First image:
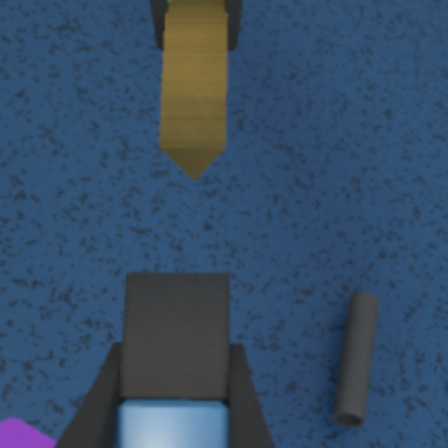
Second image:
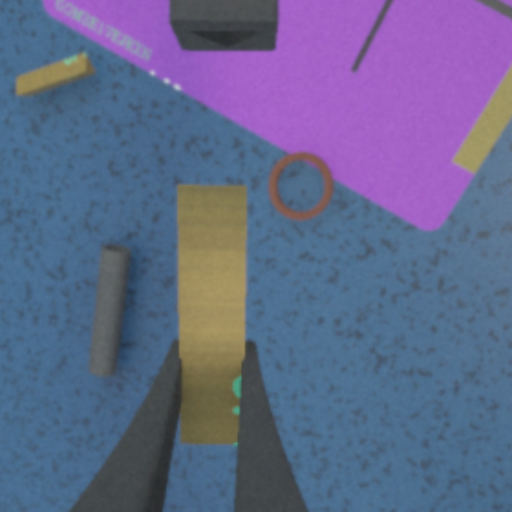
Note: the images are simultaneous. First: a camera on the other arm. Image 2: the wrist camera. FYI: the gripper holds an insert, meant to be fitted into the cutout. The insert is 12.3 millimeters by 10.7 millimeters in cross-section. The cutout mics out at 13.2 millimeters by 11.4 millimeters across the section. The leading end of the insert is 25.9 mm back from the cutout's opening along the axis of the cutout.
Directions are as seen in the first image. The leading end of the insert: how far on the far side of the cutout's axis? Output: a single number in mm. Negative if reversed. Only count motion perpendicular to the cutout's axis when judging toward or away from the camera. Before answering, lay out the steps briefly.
The first image: leading end at (192, 159), cutout at (180, 297)
The second image: leading end at (213, 186), cutout at (226, 37)
Let g be the gap along the axis, d the offset away from the first image's camera, and s the offset to the right in the first image
s ≈ 1.5 mm
In the first image it looks 26.0 mm out along the axis: 0.91 g - 0.42 d = 26.0
In the second image it looks 23.9 mm out along the axis: 0.97 g + 0.23 d + 0.03 s = 23.9
Solving: g = 25.9 mm, d = -5.7 mm
Answer: -5.7
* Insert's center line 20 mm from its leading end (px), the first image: (195, 72)
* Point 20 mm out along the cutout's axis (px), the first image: (183, 203)
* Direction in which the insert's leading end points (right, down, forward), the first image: [-0.02, 0.95, -0.31]
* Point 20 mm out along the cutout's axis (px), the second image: (225, 154)
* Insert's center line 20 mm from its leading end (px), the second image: (213, 296)
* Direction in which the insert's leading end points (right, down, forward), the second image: [0.01, -0.97, -0.25]
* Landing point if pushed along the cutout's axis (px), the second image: (214, 28)
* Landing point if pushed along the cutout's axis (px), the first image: (189, 284)
